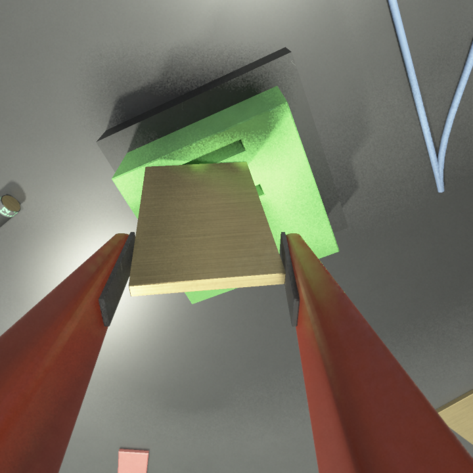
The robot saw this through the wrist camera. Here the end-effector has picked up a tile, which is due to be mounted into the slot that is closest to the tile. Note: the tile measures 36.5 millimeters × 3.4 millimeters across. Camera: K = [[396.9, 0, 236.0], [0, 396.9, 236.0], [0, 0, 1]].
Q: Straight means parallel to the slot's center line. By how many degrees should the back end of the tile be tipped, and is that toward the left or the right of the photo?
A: 5.9°, toward the left.
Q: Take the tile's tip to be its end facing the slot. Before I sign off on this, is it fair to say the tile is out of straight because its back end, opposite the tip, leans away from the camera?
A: Yes
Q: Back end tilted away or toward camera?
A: away
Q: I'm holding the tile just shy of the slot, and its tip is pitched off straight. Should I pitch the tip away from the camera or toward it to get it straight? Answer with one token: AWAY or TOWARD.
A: AWAY
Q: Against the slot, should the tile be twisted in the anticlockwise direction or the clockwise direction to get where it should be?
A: anticlockwise
